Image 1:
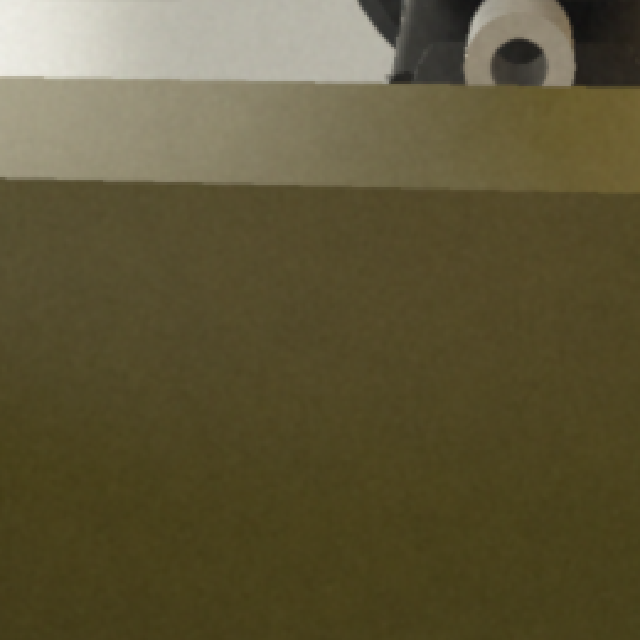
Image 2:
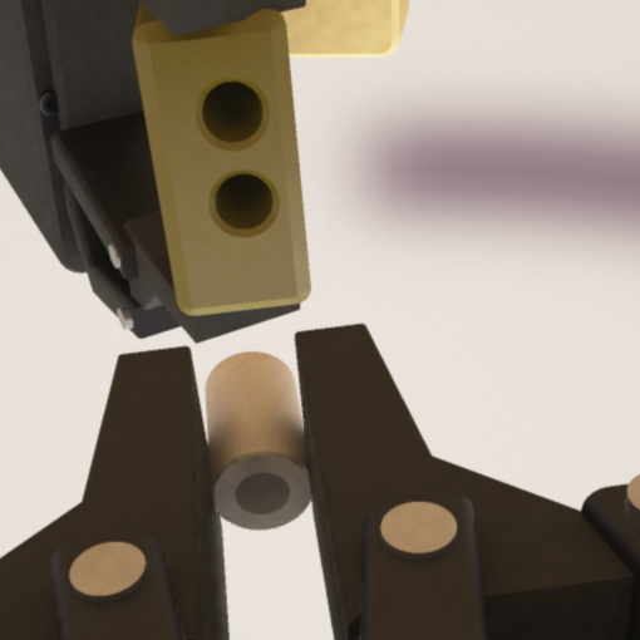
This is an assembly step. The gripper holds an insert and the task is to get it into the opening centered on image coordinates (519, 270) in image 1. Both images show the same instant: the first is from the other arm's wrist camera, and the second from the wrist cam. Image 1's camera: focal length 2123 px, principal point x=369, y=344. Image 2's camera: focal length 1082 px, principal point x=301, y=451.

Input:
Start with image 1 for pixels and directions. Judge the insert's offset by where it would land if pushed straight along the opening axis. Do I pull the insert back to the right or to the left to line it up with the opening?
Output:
right
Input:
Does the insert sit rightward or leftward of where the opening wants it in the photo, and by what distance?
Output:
Leftward, 5 mm
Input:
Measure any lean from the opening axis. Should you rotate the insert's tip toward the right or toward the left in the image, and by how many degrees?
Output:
Toward the left, 4°
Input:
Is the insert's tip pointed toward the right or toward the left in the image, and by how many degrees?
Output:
Toward the right, 4°
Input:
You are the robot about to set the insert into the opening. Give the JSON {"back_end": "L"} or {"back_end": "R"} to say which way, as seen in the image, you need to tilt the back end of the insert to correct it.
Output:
{"back_end": "R"}
